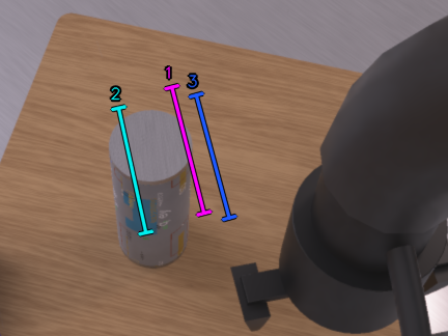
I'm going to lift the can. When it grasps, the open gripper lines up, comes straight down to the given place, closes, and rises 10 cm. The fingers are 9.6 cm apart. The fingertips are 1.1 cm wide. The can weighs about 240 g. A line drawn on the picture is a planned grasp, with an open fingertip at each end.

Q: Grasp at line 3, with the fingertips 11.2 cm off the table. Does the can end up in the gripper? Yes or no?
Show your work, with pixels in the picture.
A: Open fingertips: (196, 95) and (229, 217)
Way in: clear.
Between the pads: nothing. They close 0.8 cm to the side of it.
Answer: No
